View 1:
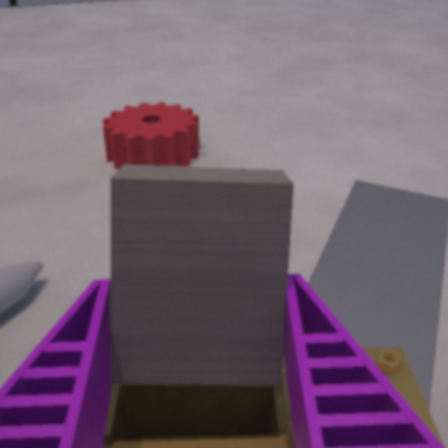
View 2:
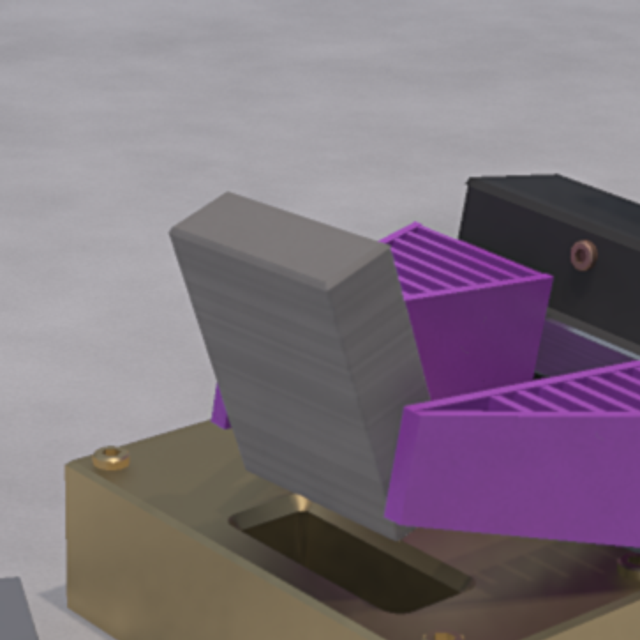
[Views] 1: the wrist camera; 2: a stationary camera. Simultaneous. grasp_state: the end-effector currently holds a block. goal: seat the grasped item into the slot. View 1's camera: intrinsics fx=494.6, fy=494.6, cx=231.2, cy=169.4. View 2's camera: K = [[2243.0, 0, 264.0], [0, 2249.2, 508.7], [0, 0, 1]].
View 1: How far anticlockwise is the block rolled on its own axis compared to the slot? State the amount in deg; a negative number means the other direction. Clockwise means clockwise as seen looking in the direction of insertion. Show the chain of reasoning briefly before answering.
Across its leading end, its midline runs from (118, 369) to (274, 372)
Matched to the slot, that would run from (118, 369) to (274, 372)
So it's rolled about 0°
So: 0
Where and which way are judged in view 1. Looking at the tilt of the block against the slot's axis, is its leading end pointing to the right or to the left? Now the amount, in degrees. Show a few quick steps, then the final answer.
Leading end at (197, 370)
30 mm back along its center line: (201, 238)
If it were straight, that would be at (193, 262)
The difference has a component of 9.8 px to the right
At about 5.06 px/mm, that's 9.8 / 5.06 = 1.9 mm
Its tail end leans asin(1.9 / 30) = 4° that way, so its leading end points to the left
So: 4° left
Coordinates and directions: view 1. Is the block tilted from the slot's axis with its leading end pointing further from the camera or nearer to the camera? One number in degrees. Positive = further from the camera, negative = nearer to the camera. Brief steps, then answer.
If it were straight, the block would be seen about 39° from end-on
It's seen about 58° from end-on
Its tail end leans 58 - 39 = 19° further from the camera, so its leading end points nearer to the camera
So: -19
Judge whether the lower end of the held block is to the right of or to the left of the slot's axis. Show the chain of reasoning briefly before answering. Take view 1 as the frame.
Leading end at (197, 370), slot at (195, 402)
Gap along the axis ≈ 10.5 mm
Pushed straight in, it lands at (198, 402)
Its miss has a component of 2.7 px to the right
Scale that way ≈ 4.41 px/mm
Offset = 2.7 / 4.41 = 0.6 mm
So: right
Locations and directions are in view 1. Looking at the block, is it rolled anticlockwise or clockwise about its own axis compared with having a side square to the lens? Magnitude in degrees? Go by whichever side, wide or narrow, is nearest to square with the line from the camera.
1° clockwise
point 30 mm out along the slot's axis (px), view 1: (191, 303)
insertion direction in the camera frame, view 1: [-0.01, 0.88, 0.48]
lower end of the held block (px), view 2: (348, 486)
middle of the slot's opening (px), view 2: (348, 550)
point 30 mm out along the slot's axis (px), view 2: (357, 366)
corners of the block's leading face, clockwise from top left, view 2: (251, 472), (302, 435), (451, 501), (399, 542)
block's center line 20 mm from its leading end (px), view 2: (316, 377)
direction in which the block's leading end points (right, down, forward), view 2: [0.26, 0.79, 0.56]
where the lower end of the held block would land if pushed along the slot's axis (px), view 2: (346, 549)
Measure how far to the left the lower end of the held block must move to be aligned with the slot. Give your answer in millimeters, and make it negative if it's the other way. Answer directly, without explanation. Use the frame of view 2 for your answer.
-0.4
